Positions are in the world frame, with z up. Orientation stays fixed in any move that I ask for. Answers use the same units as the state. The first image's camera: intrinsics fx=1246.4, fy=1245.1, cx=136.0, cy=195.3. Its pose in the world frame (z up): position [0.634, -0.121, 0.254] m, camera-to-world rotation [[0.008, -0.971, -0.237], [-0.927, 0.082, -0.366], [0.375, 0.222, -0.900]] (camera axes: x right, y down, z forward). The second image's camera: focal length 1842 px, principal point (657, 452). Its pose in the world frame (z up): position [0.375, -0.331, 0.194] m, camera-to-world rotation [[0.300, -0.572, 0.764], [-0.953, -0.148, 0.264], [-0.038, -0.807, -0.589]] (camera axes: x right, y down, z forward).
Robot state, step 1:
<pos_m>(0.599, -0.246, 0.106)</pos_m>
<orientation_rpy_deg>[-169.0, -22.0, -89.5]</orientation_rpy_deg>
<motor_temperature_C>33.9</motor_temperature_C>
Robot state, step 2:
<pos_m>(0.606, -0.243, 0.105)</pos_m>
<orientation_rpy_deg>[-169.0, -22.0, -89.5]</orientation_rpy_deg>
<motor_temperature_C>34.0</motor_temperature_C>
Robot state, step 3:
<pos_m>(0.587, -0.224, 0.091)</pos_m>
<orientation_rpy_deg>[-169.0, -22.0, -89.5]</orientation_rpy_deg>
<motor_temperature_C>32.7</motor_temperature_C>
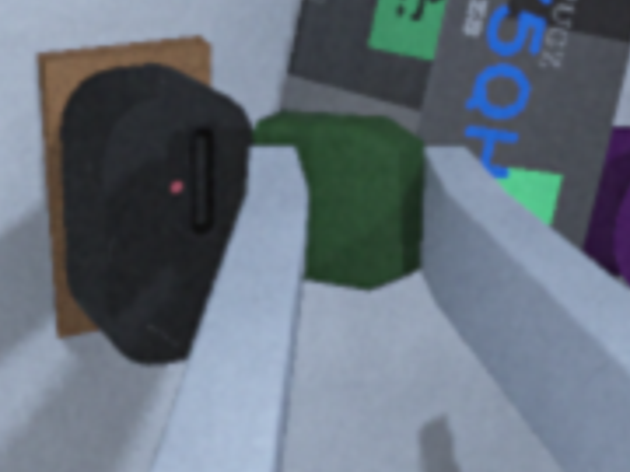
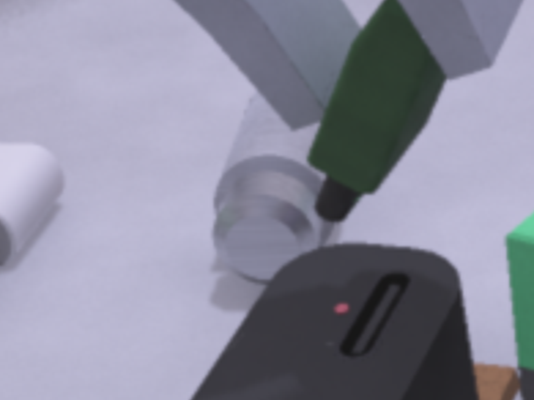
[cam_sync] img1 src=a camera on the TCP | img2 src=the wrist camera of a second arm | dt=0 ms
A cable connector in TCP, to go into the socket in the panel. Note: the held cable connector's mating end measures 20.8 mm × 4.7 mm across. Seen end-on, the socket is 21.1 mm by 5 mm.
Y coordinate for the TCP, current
-0.224 m
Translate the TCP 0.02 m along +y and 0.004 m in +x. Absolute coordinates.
(0.591, -0.204, 0.091)
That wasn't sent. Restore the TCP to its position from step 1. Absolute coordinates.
(0.599, -0.246, 0.106)
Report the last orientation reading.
[-169.0, -22.0, -89.5]
